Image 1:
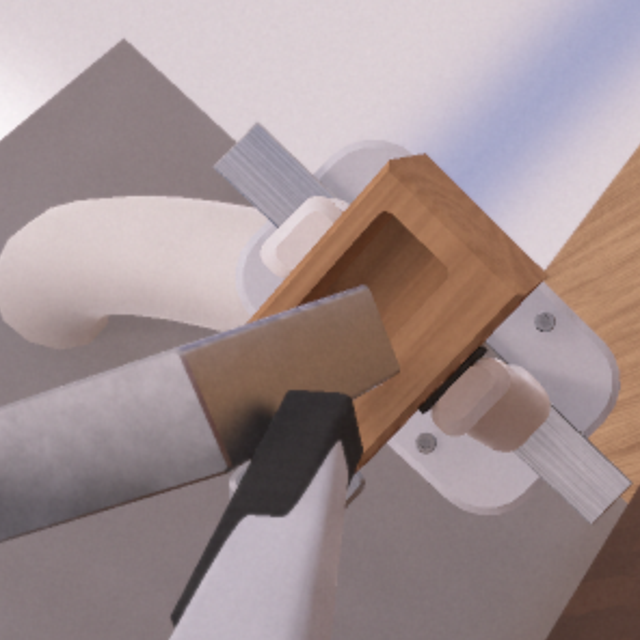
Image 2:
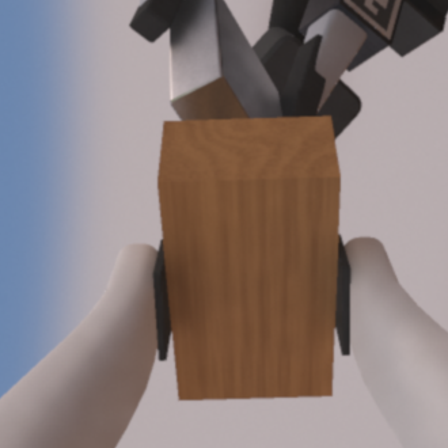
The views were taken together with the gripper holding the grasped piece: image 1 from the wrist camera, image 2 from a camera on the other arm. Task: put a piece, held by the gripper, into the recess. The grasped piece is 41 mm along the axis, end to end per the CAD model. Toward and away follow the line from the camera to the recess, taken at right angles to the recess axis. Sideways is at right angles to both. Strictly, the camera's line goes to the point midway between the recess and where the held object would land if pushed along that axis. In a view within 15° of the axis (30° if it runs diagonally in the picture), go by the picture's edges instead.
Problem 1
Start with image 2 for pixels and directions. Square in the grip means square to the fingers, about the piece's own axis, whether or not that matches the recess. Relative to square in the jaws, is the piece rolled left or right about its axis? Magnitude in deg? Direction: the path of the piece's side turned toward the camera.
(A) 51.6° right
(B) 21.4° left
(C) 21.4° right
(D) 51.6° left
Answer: C
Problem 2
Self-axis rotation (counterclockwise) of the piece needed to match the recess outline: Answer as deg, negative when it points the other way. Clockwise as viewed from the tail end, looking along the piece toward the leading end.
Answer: +26.7
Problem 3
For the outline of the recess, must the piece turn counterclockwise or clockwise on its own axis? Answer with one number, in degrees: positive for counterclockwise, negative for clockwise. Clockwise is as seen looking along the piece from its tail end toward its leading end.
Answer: +26.7
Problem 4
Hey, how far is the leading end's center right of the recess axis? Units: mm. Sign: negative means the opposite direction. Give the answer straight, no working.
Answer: +0.4
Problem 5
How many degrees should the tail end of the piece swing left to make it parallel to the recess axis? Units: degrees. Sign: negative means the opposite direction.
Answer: -2.8
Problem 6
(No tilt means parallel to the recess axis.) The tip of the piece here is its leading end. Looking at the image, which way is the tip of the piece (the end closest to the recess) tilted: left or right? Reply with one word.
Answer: right
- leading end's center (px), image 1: (272, 365)
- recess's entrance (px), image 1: (346, 320)
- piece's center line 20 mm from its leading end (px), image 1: (184, 403)
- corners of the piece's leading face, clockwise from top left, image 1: (144, 357), (368, 283), (403, 372), (182, 442)
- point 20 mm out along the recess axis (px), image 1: (288, 351)
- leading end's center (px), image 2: (235, 151)
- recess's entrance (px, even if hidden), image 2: (234, 233)
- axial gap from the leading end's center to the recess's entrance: 24.6 mm
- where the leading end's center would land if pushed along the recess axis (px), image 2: (236, 230)
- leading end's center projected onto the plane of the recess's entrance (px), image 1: (345, 324)
